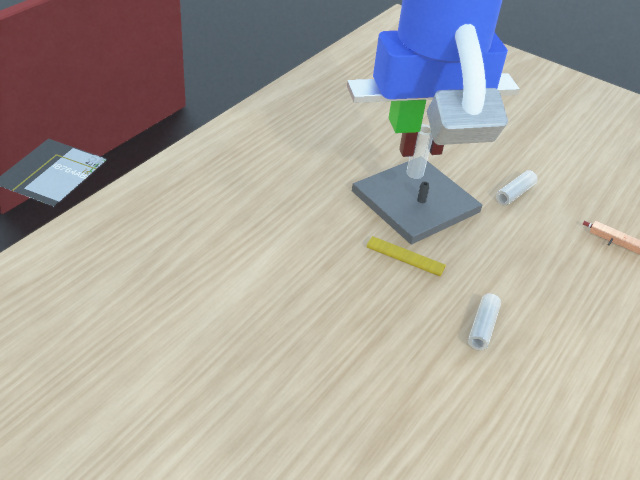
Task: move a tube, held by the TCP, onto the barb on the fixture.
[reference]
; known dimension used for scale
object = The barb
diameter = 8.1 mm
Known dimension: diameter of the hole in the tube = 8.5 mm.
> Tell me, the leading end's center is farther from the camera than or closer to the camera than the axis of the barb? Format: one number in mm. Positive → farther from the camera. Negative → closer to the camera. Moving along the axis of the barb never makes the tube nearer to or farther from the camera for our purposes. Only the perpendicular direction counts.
0.4
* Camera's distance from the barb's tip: 61.4 cm

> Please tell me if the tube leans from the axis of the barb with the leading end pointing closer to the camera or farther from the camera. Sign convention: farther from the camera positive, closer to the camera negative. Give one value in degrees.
2
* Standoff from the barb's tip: 7.7 mm
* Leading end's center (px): [414, 173]
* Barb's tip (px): [425, 183]
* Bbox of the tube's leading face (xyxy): [406, 168, 423, 179]
